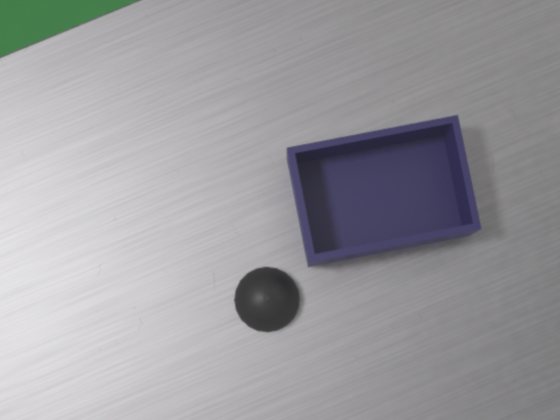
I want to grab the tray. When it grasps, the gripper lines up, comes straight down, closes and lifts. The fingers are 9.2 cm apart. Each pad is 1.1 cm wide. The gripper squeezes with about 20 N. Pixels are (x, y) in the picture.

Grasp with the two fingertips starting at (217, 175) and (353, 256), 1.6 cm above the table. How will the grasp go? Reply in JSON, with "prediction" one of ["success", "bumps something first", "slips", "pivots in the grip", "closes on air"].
{"prediction": "bumps something first"}
